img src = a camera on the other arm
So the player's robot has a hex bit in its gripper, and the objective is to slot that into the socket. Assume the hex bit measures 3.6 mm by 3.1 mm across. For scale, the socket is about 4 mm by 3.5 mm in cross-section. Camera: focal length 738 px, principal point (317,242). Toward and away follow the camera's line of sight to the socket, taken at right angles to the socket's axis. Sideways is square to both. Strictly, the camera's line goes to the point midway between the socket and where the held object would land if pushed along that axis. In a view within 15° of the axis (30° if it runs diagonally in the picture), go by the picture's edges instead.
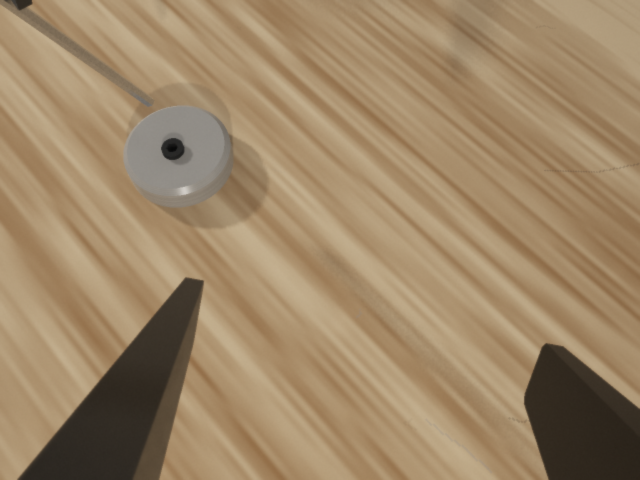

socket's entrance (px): (172,147)
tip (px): (150,102)
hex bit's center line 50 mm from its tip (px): (50,31)
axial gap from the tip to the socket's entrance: 23.7 mm
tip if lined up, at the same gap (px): (156,107)
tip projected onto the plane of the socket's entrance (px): (166,142)
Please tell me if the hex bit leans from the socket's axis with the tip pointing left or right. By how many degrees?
right, 20 deg
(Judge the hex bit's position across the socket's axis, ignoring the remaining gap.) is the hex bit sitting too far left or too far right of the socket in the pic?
too far left
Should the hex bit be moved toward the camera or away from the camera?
toward the camera
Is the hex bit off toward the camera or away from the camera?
away from the camera
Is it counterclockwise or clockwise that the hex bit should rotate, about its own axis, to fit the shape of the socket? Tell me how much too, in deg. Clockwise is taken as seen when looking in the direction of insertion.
Unclear from this view: somewhere between 22 deg clockwise and 7 deg counterclockwise. I'd look again from closer, or from another side.
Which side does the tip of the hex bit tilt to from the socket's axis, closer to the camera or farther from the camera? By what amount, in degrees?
farther, 6 deg
